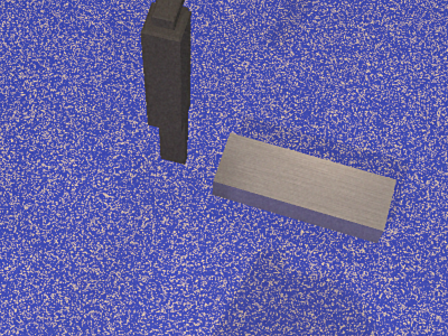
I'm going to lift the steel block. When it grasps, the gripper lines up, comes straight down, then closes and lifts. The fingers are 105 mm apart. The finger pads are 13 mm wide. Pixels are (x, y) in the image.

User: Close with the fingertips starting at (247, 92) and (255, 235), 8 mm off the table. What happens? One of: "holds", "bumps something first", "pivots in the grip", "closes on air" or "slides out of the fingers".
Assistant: pivots in the grip
